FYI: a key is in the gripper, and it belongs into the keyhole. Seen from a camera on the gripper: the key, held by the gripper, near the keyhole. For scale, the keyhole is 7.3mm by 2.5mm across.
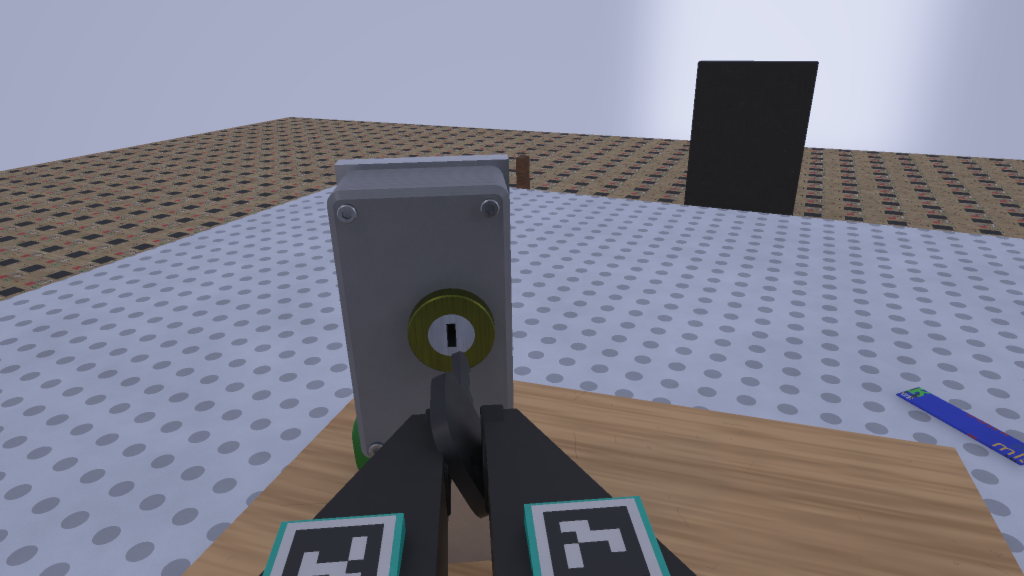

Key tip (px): (461, 357)
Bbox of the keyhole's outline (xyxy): [446, 323, 456, 347]
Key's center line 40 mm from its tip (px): (467, 469)
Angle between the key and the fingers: 3°
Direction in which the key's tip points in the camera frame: [-0.10, -0.44, 0.89]
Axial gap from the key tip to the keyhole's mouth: 17.4 mm
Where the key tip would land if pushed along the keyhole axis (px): (460, 325)
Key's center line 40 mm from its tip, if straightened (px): (462, 461)

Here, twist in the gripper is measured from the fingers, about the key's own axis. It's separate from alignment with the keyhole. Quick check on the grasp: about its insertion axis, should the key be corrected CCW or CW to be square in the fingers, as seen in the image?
CW

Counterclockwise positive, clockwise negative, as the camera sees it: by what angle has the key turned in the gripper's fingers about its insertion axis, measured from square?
22°

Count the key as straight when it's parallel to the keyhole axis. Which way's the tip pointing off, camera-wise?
Toward the camera.

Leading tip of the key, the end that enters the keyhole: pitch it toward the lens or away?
Away

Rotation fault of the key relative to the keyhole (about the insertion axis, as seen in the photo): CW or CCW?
CCW

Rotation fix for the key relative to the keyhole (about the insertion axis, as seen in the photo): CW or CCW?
CW

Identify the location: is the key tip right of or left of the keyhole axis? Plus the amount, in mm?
Right, 2.6 mm

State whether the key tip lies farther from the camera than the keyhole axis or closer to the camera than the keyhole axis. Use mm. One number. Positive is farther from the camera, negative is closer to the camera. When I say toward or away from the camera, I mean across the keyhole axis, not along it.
-3.0

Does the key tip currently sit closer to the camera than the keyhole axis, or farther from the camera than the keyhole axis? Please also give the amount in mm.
Closer, 3.0 mm

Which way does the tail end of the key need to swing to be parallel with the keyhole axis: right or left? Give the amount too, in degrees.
Left, 1°

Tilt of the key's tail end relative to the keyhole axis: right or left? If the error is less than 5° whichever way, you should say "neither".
neither
